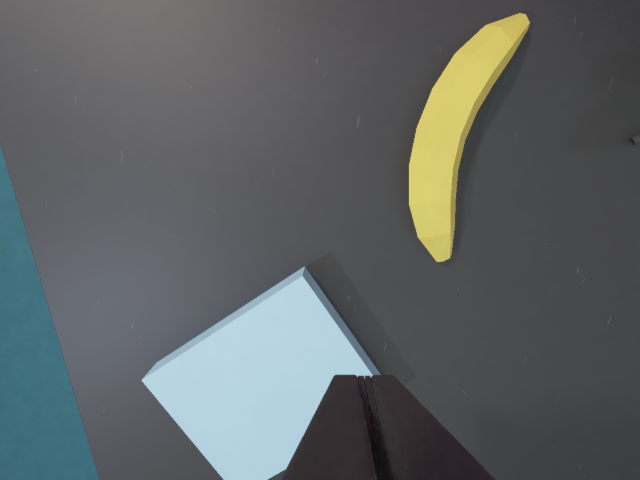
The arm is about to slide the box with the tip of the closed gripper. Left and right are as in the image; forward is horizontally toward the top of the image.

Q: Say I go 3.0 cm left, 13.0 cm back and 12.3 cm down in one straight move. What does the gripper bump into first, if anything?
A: Nothing
